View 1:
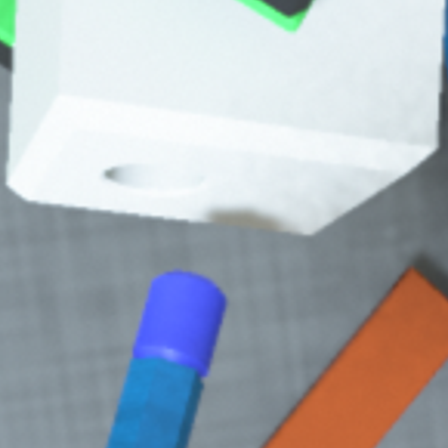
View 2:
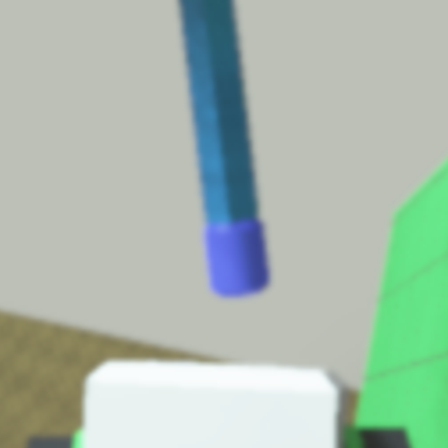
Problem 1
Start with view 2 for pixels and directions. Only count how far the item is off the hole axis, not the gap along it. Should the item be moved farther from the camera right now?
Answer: No

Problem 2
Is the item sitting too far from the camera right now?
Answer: Yes

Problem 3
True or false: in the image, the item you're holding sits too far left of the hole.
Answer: False

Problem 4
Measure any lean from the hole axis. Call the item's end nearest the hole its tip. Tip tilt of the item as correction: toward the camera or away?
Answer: As correction, the tip should be tilted 13° toward the camera.

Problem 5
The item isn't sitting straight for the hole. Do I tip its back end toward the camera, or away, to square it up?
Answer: Away

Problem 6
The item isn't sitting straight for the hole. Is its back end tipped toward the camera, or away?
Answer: Toward

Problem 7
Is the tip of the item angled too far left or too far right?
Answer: Too far right
